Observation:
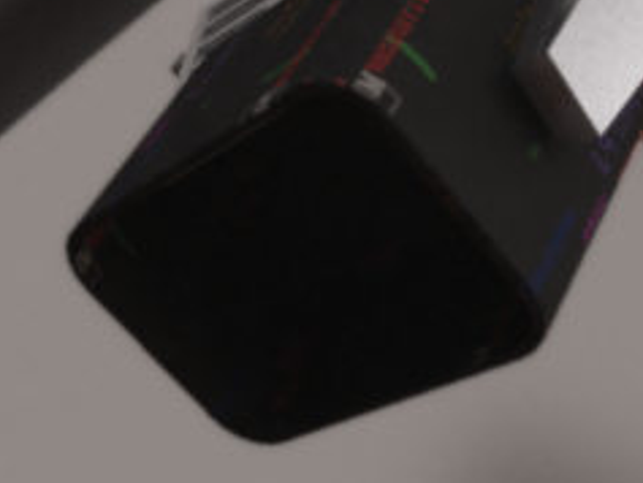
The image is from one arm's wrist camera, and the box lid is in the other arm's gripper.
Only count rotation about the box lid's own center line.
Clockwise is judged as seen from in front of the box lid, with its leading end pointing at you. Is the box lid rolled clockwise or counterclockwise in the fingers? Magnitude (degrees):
counterclockwise, 4°
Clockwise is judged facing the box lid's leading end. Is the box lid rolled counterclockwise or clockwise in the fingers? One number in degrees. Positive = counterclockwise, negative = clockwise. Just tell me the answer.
+4
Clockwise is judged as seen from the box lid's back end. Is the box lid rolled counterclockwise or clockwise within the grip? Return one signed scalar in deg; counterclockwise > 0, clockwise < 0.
-4
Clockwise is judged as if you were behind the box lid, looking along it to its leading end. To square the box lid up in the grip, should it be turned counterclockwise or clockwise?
counterclockwise
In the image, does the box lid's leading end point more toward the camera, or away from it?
toward
